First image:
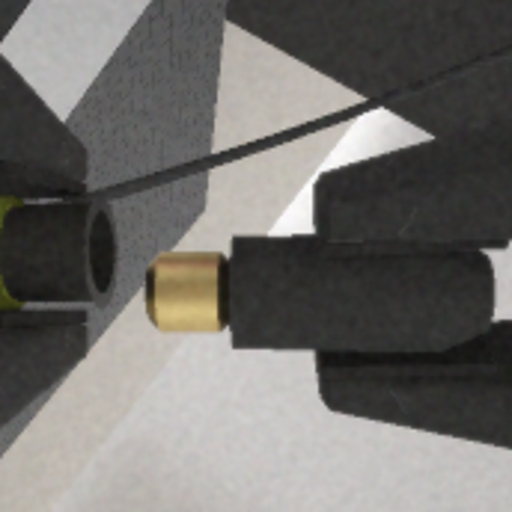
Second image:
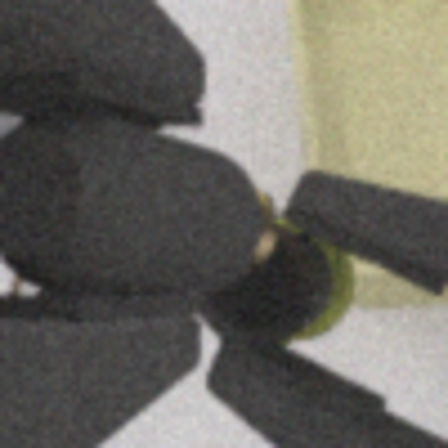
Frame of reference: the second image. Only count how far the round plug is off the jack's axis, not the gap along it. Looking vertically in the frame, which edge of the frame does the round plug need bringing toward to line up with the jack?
The bottom edge
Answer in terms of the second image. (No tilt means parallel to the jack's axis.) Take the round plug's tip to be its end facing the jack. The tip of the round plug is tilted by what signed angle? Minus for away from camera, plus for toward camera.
+3°
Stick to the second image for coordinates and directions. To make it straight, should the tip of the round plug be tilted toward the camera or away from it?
The tip should be tilted 3° away from the camera.
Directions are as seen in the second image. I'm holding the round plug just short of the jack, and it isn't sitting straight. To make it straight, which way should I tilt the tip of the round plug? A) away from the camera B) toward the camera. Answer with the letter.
A
